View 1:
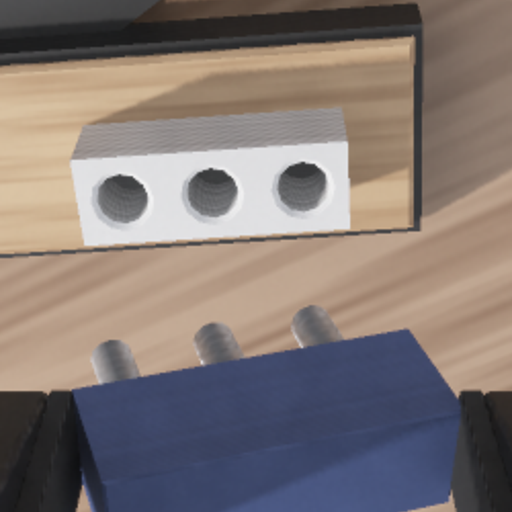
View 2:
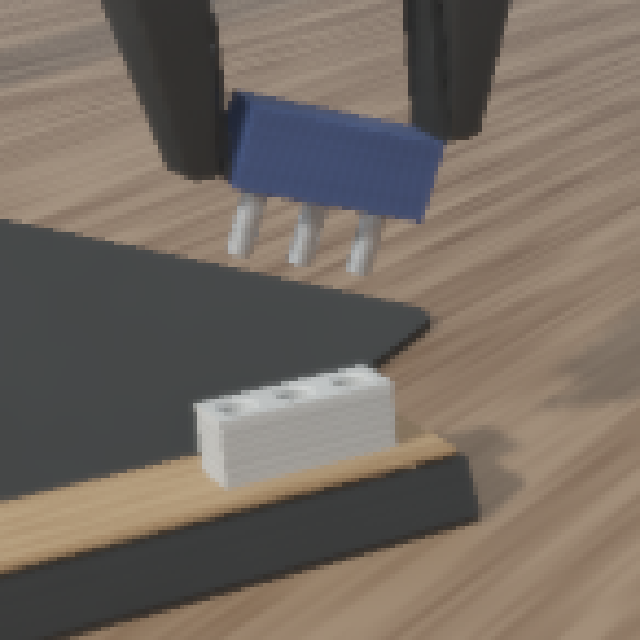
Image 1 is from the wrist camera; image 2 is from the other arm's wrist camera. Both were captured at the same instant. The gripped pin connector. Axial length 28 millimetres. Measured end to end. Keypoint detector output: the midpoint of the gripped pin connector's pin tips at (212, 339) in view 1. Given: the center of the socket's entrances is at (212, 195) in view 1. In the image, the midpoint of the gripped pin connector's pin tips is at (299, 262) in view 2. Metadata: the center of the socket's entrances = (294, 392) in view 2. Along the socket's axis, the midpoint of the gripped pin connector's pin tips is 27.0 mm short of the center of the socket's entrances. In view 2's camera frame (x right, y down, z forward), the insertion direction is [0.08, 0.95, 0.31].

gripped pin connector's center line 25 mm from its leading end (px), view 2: (336, 130)

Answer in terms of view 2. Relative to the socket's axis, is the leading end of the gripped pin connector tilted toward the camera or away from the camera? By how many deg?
0 degrees
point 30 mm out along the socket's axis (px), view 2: (281, 240)
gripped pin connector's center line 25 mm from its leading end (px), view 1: (281, 478)
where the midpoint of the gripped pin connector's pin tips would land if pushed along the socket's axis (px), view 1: (219, 242)
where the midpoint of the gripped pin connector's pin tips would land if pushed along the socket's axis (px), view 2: (311, 401)

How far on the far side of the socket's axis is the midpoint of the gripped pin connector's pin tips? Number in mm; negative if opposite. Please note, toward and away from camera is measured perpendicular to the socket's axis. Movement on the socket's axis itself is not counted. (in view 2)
-6

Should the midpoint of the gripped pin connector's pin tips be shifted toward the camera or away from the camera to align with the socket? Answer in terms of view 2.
away

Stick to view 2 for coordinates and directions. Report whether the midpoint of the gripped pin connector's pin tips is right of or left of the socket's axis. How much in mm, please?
right, 3 mm

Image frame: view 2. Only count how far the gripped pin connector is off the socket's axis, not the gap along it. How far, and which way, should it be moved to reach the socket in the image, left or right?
3 mm left
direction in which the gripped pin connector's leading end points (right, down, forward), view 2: [-0.26, 0.92, 0.30]

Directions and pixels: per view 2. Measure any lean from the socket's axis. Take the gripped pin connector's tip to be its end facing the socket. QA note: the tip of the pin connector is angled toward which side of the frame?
Left
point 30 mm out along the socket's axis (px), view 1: (202, 299)
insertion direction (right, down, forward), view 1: [0.00, -0.58, 0.81]

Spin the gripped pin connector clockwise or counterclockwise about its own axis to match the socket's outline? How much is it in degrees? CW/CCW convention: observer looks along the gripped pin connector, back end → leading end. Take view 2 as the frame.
counterclockwise, 4 degrees

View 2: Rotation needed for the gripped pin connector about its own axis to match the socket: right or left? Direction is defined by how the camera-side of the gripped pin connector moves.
right

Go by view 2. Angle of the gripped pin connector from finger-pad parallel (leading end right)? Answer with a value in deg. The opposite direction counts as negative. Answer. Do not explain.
-18

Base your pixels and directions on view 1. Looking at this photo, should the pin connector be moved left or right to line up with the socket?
It should be moved left.

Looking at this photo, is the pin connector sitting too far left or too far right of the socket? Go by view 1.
It's sitting too far right.
